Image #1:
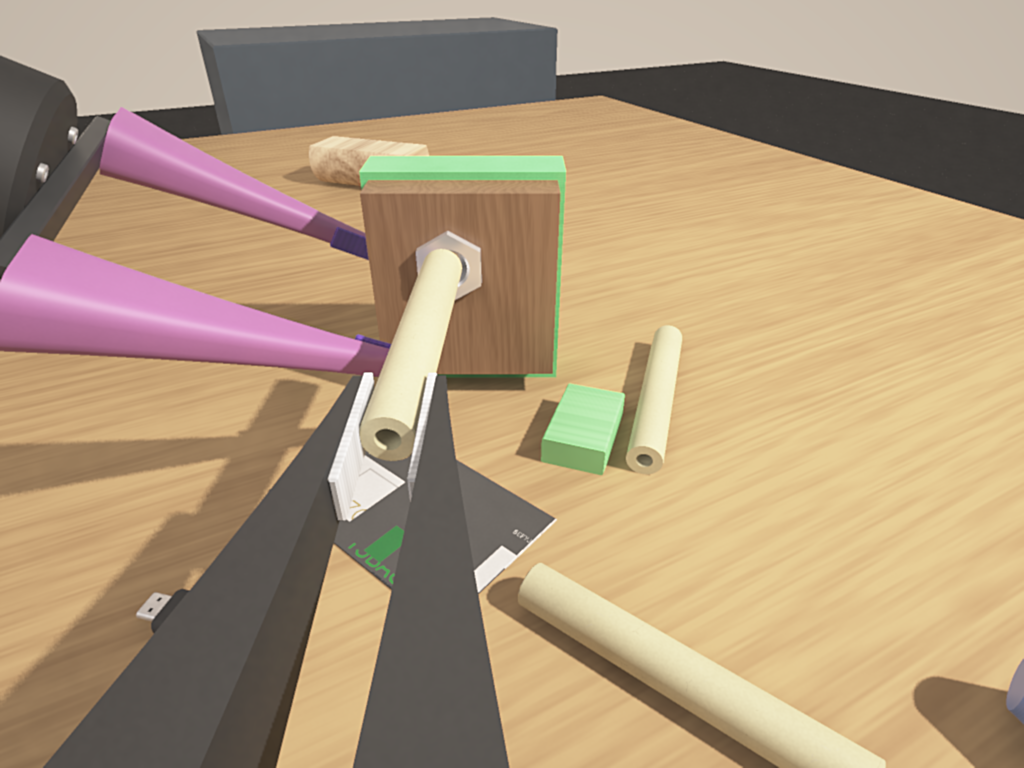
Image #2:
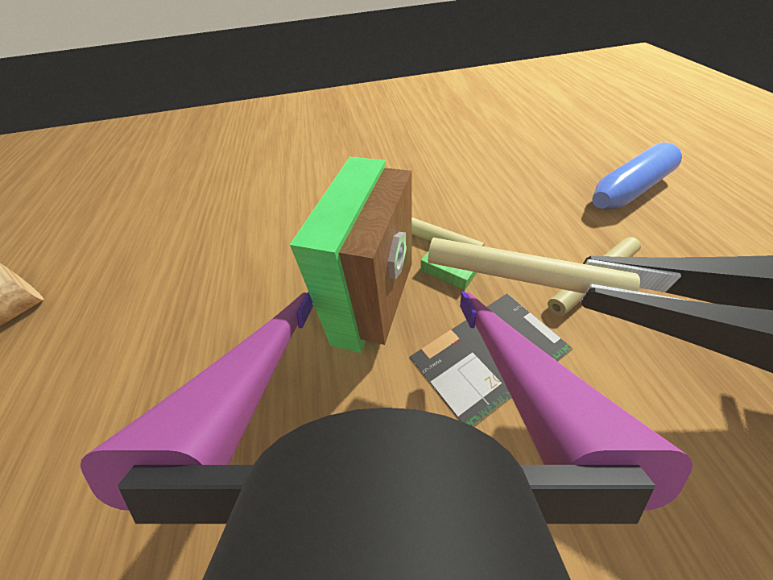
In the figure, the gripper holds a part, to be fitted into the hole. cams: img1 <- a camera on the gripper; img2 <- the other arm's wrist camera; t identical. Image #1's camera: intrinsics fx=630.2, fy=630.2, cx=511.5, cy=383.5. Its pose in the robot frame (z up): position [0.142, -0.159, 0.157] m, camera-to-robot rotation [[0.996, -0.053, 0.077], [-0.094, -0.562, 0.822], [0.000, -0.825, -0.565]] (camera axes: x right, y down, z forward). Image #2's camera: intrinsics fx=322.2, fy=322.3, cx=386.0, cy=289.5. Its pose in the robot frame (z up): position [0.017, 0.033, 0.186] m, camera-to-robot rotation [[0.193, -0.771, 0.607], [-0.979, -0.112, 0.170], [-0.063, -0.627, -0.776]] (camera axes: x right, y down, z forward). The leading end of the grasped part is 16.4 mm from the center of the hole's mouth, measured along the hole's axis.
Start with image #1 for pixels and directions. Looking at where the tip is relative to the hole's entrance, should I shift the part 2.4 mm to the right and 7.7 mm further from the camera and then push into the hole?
Not yet. Tilt the part's back end 2° to the right, pivoting on its tip. Then make that move, and slide it straight in.
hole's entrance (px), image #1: (448, 269)
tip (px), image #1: (442, 267)
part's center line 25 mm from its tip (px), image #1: (431, 301)
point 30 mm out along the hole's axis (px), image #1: (441, 307)
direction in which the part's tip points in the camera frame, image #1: [0.04, -0.57, 0.82]
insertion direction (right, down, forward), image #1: [0.00, -0.56, 0.83]
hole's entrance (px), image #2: (400, 255)
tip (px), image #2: (430, 250)
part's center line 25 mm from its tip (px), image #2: (480, 259)
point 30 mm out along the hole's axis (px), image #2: (455, 264)
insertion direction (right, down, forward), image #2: [-0.96, -0.18, 0.23]
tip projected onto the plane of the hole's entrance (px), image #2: (400, 245)
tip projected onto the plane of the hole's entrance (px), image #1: (446, 248)
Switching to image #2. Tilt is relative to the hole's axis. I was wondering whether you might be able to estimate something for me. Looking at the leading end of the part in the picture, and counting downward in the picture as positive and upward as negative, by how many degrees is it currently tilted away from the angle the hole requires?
-2°
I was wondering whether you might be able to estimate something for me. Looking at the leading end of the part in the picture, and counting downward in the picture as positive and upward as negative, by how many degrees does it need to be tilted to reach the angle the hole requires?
+2°
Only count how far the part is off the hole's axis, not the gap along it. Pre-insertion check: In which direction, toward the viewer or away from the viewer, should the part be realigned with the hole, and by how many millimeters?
Away from the viewer, 6.0 mm
